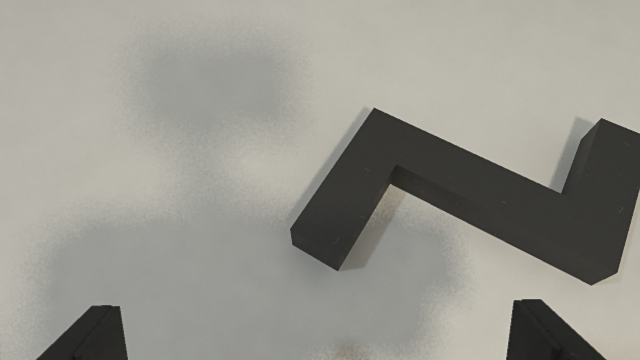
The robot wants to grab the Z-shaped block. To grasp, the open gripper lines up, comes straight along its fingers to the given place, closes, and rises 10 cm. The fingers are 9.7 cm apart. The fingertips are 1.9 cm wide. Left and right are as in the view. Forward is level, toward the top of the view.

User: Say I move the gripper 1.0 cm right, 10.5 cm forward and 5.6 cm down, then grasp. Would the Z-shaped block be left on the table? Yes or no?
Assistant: Yes

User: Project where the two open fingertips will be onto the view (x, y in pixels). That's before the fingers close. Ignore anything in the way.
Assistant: [239, 129] and [437, 127]

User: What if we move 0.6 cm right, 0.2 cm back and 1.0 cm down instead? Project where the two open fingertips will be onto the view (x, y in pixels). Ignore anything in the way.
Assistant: [158, 353] and [517, 347]

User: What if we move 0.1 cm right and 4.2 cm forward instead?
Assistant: [160, 190] and [481, 187]

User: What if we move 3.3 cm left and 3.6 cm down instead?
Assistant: [68, 356] and [364, 351]

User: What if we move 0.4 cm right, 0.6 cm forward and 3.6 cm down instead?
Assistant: [183, 337] and [474, 333]

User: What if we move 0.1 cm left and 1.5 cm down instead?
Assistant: [144, 346] and [485, 341]

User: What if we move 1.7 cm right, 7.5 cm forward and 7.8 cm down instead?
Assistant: [256, 204] and [449, 202]

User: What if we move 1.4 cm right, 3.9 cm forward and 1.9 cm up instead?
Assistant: [183, 165] and [556, 160]
